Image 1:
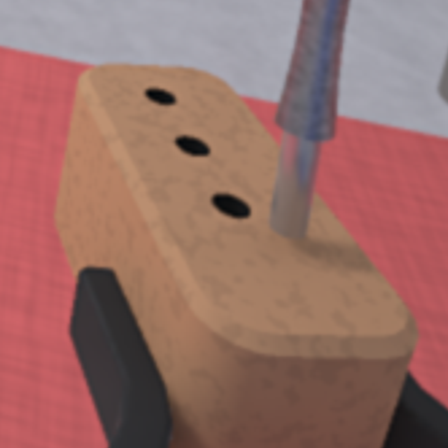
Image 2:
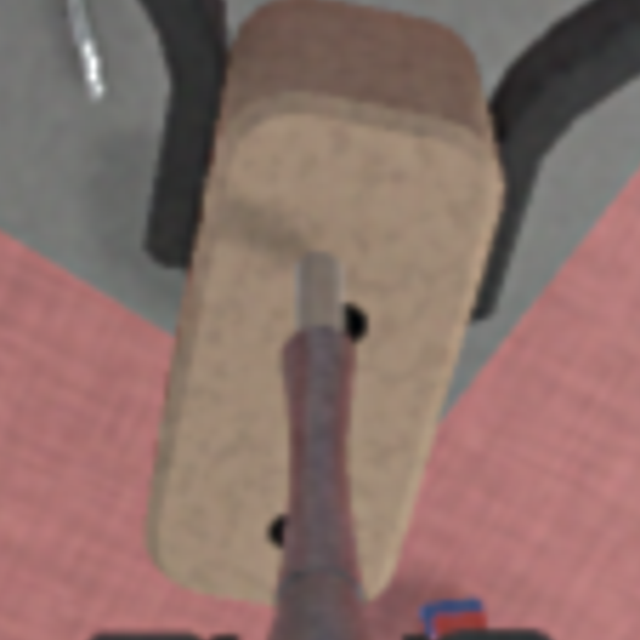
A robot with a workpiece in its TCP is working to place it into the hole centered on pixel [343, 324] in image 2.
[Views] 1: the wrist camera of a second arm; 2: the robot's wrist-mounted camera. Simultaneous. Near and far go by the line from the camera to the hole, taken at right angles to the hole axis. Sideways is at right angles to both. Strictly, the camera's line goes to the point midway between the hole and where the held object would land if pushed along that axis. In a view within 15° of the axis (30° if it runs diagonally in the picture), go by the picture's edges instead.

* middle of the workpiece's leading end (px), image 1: (287, 228)
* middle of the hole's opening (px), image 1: (231, 205)
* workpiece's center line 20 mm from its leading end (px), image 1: (316, 57)
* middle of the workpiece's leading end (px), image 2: (318, 269)
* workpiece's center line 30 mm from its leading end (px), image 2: (319, 516)
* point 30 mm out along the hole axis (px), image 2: (346, 540)
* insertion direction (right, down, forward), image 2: [0.01, -0.52, 0.85]
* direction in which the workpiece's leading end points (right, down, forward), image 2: [0.00, -0.60, 0.80]
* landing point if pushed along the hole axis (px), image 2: (318, 259)
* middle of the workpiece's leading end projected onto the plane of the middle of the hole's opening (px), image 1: (283, 242)

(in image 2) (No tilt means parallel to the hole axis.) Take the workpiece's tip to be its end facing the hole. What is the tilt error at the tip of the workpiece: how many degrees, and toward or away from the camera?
5° toward the camera

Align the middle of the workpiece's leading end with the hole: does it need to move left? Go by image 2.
no

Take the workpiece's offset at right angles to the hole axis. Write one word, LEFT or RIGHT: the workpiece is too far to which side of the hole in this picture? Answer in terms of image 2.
LEFT

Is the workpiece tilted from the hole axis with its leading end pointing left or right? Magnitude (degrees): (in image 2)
0°

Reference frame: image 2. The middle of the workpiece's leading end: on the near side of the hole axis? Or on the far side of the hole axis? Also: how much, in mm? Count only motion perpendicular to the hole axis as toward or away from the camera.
near side, 6.1 mm

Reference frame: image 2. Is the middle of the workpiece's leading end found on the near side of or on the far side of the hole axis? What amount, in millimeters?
near side, 6.1 mm

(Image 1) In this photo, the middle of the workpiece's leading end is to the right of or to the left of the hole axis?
right
